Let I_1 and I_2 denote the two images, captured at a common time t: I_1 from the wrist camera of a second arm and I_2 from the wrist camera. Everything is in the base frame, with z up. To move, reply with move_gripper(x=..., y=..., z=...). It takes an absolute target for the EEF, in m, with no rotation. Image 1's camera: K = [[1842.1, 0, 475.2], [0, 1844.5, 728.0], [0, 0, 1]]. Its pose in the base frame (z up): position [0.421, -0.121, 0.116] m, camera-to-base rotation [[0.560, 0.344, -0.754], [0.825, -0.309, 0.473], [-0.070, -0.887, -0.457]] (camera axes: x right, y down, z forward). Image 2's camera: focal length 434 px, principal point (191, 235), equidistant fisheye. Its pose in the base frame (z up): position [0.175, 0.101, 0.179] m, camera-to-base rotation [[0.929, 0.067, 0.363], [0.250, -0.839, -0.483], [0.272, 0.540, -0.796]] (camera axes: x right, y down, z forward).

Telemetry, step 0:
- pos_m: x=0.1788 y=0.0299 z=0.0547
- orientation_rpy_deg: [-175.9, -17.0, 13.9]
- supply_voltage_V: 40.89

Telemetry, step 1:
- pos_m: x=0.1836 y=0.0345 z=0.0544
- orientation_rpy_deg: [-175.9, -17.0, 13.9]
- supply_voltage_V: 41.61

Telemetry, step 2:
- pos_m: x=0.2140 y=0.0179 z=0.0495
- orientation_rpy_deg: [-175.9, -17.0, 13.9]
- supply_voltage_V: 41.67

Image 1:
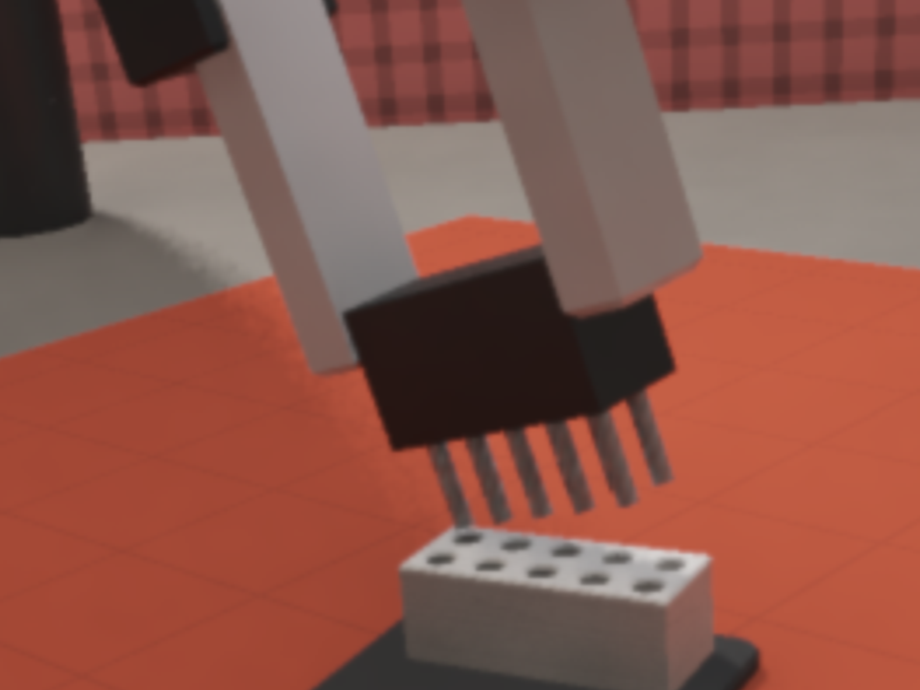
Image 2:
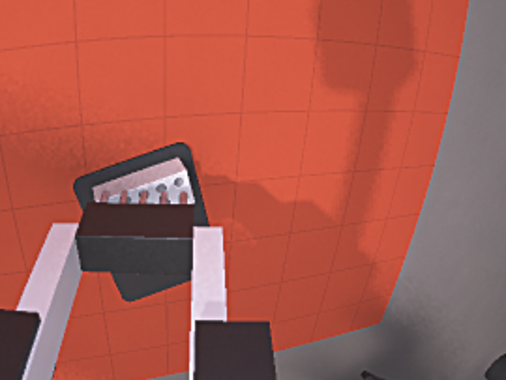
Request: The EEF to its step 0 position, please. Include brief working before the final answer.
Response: Now at x=0.2140 y=0.0179 z=0.0495
Move by x=-0.0352 y=0.0120 z=0.0052
x: 0.2140 - 0.0352 = 0.1788
y: 0.0179 + 0.0120 = 0.0299
z: 0.0495 + 0.0052 = 0.0547
Answer: move_gripper(x=0.1788, y=0.0299, z=0.0547)
